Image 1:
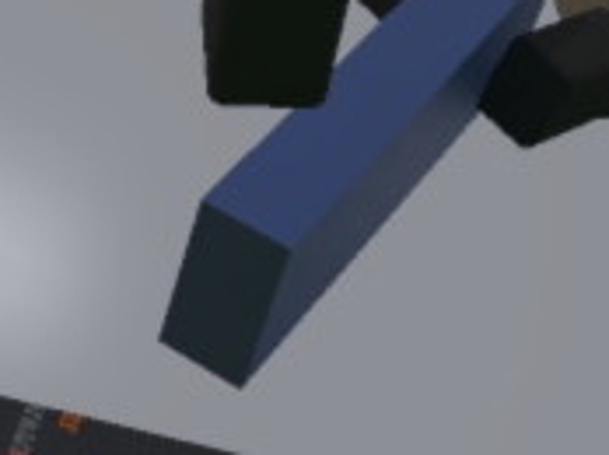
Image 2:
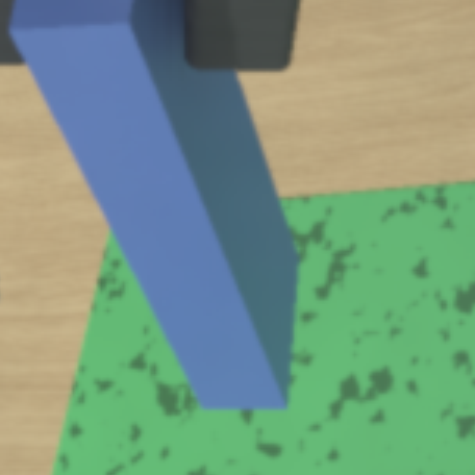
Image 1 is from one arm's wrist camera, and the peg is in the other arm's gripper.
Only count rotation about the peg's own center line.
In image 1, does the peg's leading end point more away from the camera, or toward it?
toward

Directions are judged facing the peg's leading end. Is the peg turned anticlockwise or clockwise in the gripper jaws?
anticlockwise
